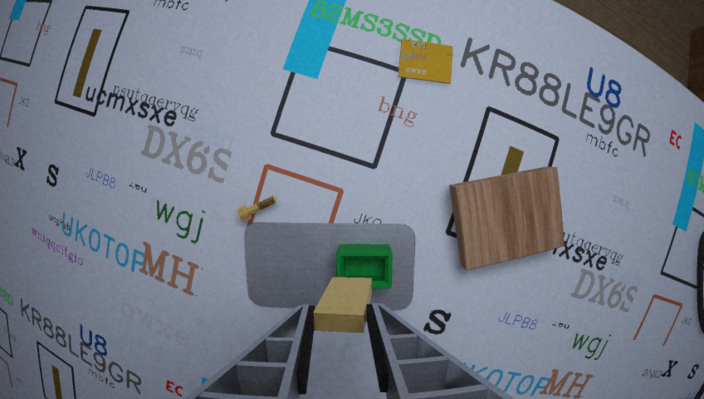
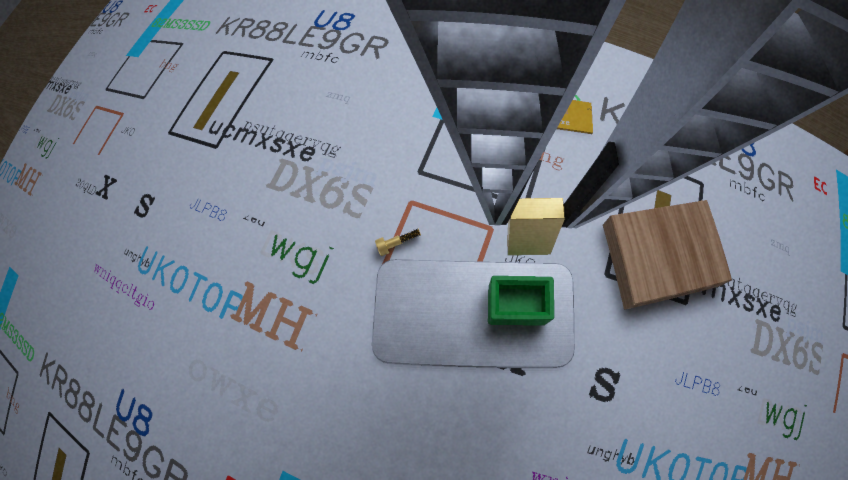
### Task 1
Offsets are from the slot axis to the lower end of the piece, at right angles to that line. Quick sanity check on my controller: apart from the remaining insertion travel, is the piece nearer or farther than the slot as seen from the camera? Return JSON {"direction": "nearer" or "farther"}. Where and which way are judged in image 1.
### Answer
{"direction": "nearer"}
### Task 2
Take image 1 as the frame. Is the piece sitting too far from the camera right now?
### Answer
No
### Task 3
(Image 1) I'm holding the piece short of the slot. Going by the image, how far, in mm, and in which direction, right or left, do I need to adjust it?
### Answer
5.3 mm, right
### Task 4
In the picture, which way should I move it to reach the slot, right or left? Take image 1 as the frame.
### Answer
right
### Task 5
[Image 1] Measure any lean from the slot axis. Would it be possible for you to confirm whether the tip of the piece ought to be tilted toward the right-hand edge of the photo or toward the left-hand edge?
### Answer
It ought to be tilted toward the left-hand edge.
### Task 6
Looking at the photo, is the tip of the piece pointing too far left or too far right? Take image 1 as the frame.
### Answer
It's pointing too far right.
